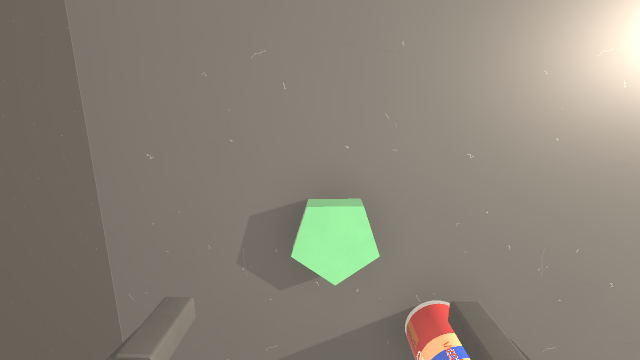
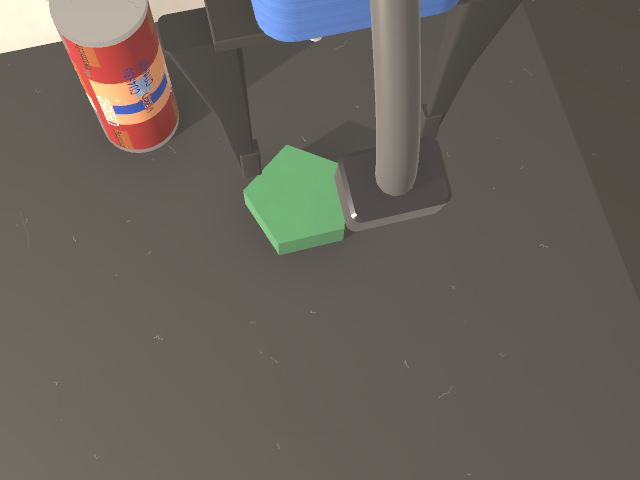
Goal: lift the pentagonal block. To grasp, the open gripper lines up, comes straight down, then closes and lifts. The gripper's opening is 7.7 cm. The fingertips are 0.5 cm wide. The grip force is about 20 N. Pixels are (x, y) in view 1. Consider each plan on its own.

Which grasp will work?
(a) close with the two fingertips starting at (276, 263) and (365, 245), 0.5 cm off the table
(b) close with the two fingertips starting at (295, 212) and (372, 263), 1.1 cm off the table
(b)

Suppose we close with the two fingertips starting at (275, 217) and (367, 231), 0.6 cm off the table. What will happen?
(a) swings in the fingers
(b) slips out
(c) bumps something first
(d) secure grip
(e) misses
c

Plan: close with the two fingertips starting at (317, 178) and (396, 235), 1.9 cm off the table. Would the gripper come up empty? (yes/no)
yes

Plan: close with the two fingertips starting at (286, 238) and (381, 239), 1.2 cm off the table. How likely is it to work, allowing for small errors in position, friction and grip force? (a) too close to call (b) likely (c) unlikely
b

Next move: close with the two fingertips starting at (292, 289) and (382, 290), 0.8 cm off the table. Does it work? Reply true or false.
false

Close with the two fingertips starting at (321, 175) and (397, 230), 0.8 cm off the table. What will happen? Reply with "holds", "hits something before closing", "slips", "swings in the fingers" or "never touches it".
slips

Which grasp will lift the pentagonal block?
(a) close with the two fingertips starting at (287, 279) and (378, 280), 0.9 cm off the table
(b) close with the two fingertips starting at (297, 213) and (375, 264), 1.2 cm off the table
(b)
